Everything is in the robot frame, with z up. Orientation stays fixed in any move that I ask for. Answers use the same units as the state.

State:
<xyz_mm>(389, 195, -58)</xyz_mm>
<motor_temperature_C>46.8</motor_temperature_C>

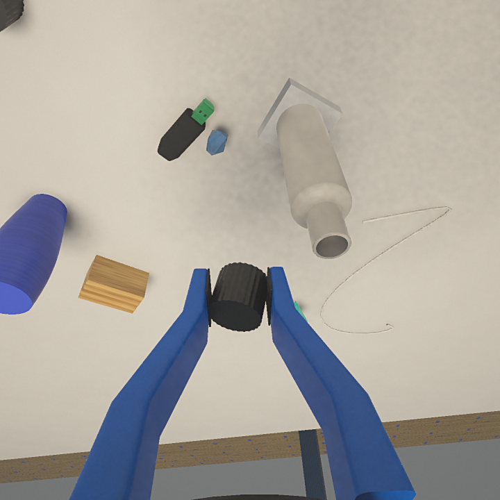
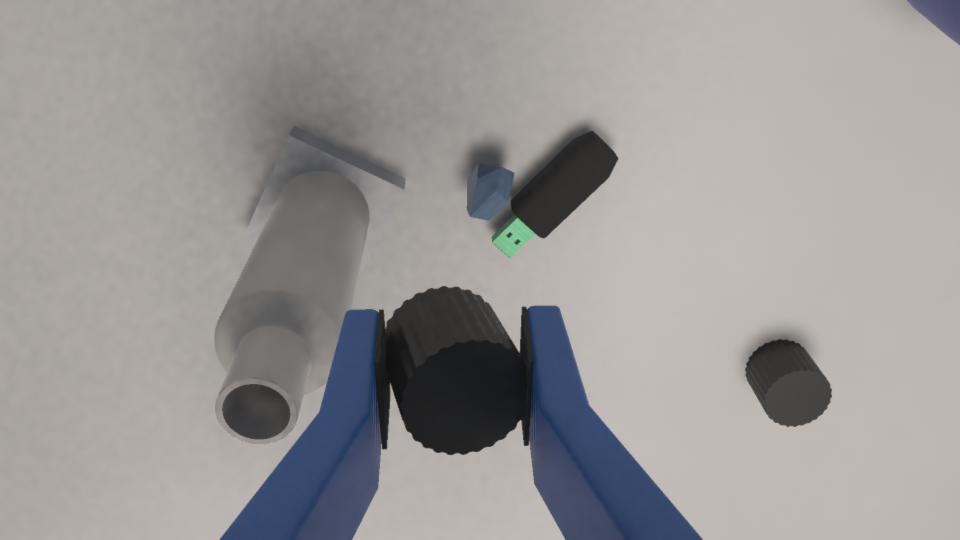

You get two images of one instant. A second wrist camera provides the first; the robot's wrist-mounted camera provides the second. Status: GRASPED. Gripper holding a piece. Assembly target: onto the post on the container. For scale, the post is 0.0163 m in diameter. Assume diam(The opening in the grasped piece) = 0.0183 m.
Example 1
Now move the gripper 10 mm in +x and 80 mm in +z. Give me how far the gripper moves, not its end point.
(10, 0, 80)
